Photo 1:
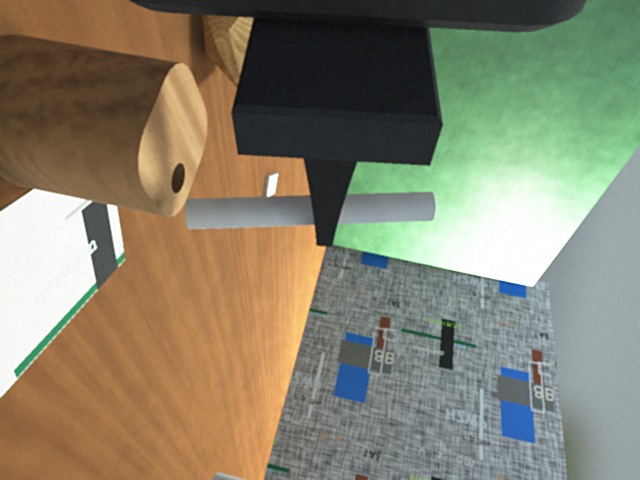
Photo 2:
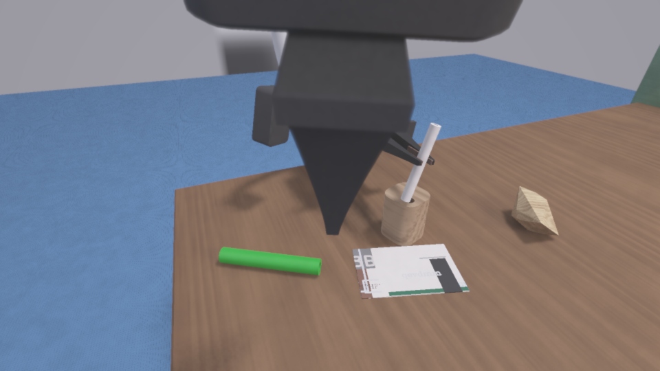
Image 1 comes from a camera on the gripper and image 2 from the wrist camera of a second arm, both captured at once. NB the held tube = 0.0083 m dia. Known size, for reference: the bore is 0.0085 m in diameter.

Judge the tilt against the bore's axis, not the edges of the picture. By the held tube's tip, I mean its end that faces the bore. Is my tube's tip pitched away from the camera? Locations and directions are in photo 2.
No.
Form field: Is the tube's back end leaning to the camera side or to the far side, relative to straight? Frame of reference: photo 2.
The back end leans 11.1° to the far side.
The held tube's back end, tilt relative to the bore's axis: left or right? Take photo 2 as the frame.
Right
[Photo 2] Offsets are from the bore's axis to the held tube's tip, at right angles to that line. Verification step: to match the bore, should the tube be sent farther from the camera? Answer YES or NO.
YES
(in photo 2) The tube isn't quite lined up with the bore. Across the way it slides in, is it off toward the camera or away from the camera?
toward
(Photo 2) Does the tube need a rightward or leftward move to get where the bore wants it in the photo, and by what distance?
Rightward, 4 mm
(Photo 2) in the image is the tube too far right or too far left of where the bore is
too far left
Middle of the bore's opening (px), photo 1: [178, 178]
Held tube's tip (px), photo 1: [188, 213]
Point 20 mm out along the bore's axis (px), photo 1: [248, 192]
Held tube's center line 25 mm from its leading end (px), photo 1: [281, 211]
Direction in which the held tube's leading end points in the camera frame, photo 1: [-1.00, 0.04, -0.07]
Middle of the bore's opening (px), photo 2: [409, 200]
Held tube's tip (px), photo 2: [405, 199]
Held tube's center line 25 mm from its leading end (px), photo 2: [415, 173]
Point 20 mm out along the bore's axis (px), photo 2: [412, 180]
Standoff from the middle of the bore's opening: 5 mm
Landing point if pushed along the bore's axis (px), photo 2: [404, 204]
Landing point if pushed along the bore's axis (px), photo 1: [169, 210]
